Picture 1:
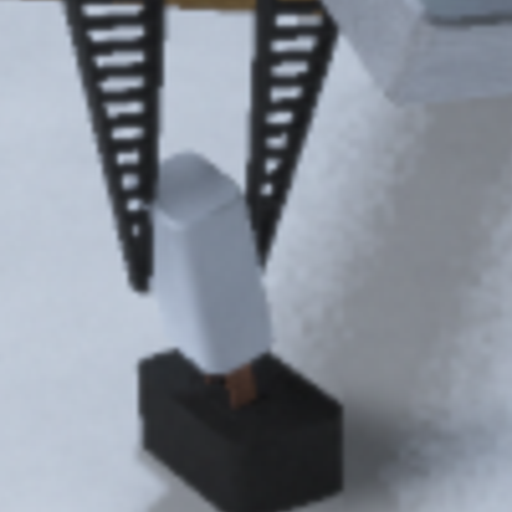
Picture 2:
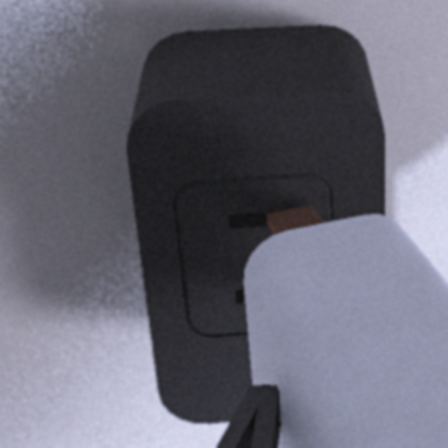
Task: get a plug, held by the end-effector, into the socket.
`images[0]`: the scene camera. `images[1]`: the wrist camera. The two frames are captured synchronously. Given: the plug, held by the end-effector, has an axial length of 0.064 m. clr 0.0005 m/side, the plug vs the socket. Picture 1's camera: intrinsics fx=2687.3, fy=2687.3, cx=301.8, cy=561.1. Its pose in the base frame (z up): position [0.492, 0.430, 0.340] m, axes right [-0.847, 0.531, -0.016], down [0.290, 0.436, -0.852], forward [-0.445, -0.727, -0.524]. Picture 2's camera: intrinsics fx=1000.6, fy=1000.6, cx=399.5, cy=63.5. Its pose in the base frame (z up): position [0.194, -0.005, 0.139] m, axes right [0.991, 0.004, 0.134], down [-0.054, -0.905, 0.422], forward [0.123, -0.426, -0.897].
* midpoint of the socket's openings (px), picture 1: (245, 388)
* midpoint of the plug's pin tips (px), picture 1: (232, 390)
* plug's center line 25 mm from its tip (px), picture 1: (214, 313)
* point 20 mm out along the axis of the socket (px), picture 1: (243, 317)
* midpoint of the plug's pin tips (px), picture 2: (291, 254)
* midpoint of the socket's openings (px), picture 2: (257, 258)
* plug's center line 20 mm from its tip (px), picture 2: (336, 331)
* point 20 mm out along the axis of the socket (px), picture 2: (258, 356)
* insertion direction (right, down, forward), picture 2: [-0.13, -0.42, 0.90]
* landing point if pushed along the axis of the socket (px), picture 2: (291, 248)
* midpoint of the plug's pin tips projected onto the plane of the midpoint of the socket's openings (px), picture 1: (232, 395)

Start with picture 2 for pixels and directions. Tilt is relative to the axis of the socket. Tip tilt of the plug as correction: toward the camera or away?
As correction, the tip should be tilted 7° toward the camera.

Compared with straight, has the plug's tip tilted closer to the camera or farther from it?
Farther from the camera.

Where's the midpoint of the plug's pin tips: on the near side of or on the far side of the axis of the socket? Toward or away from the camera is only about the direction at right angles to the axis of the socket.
near side

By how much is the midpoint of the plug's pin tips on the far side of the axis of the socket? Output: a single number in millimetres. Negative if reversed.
-1

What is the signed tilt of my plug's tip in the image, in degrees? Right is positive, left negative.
-14°

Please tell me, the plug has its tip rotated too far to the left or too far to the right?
Too far to the left.

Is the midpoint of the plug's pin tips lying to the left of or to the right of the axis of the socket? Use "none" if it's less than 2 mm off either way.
right

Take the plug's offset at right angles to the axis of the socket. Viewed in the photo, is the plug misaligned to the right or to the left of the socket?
Right

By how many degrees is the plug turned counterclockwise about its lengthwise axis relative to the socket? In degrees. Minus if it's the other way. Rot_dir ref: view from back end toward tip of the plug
0
